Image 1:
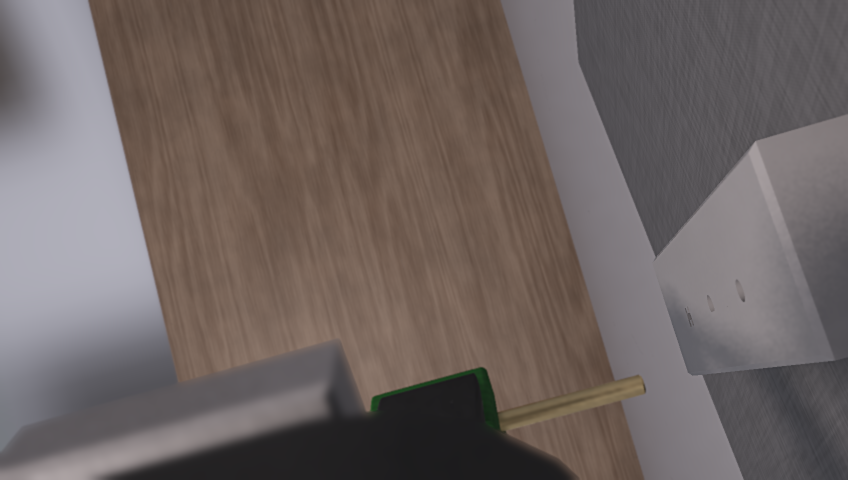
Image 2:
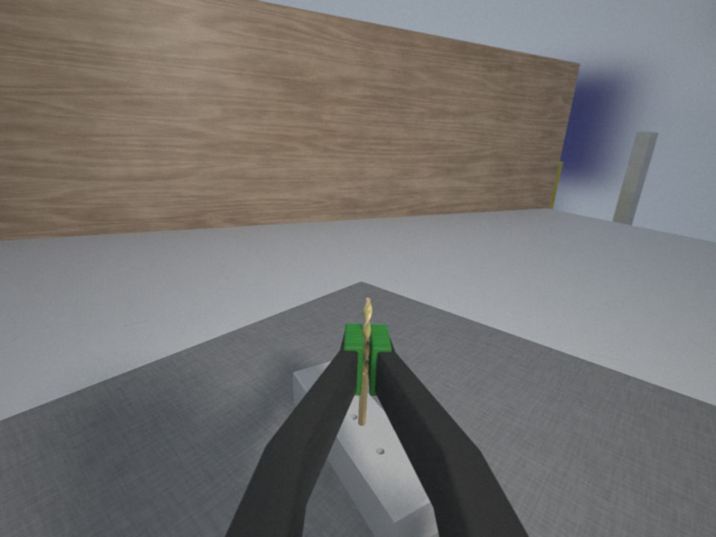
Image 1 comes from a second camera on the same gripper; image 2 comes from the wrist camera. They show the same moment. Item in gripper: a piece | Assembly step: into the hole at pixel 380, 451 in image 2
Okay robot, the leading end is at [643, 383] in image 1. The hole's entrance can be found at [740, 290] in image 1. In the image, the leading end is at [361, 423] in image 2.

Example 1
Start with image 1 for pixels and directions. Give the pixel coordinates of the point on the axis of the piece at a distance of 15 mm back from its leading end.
[561, 405]
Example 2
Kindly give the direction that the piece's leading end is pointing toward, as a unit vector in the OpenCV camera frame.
[0.96, -0.27, -0.09]
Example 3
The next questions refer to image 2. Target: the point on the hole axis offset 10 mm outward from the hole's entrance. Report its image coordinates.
[381, 435]
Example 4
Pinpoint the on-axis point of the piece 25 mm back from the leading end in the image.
[364, 377]
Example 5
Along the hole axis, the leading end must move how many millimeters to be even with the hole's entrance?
21.0 mm
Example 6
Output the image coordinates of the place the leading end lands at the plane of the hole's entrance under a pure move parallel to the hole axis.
[359, 459]
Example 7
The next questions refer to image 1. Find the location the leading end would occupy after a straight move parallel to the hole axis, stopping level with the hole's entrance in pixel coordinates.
[760, 352]
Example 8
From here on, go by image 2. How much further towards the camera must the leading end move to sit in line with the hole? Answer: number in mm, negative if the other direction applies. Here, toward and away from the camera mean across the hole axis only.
-5.9
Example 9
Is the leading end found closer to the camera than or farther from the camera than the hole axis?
closer
